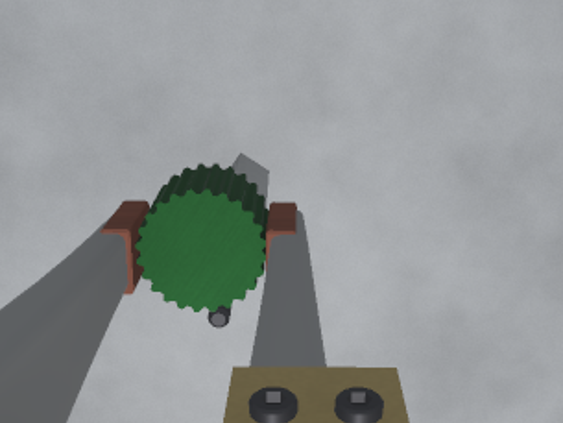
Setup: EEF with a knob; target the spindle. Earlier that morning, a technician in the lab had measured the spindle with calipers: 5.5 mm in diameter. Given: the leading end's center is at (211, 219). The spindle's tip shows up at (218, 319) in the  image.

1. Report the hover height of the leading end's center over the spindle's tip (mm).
0.2
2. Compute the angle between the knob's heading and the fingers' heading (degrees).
1
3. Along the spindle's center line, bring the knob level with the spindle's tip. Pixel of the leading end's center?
(211, 219)
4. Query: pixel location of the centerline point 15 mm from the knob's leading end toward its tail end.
(204, 241)
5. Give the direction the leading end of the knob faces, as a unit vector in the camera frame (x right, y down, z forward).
[-0.03, -0.27, 0.96]
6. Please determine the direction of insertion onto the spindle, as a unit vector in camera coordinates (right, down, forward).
[-0.03, -0.27, 0.96]
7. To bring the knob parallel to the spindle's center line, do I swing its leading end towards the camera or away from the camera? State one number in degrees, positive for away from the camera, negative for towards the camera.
0
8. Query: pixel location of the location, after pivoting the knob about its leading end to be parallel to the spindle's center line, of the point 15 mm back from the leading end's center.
(204, 241)
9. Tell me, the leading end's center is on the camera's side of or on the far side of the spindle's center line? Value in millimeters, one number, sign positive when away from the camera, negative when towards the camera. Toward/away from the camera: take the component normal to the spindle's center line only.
-25.6
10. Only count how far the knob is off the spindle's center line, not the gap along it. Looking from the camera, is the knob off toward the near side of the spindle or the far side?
Near side
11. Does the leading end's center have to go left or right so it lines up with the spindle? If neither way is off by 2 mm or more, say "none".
right
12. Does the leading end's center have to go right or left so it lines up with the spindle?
right
